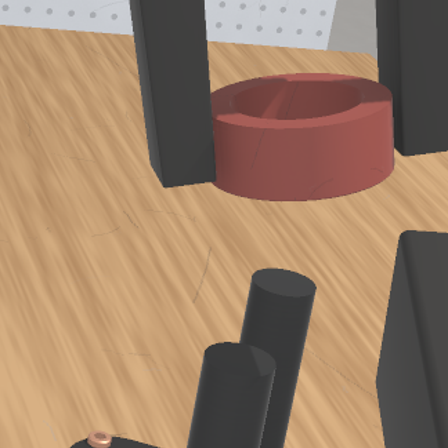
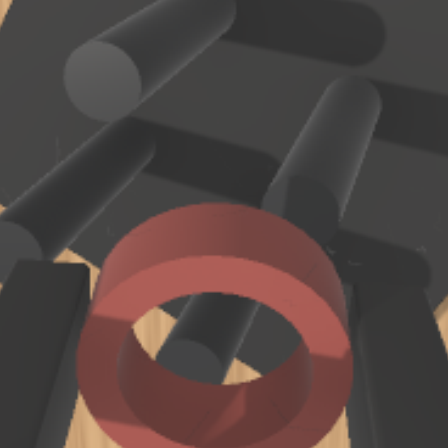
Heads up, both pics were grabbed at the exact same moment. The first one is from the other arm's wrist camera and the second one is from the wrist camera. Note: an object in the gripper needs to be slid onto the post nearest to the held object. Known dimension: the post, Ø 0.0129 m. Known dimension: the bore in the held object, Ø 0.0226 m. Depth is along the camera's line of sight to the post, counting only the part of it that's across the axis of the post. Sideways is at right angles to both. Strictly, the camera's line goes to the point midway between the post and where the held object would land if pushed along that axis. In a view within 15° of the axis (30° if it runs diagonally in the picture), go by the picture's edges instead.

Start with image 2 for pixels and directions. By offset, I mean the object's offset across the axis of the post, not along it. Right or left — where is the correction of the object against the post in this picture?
Right
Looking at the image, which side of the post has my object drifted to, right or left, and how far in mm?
Left, 3.9 mm
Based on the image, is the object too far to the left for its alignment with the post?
Yes
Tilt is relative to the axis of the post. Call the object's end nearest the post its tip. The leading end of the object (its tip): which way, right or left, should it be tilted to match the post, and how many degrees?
Right, 13°
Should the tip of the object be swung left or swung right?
It should be swung right.
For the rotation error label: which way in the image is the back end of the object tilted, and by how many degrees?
Right, 13°
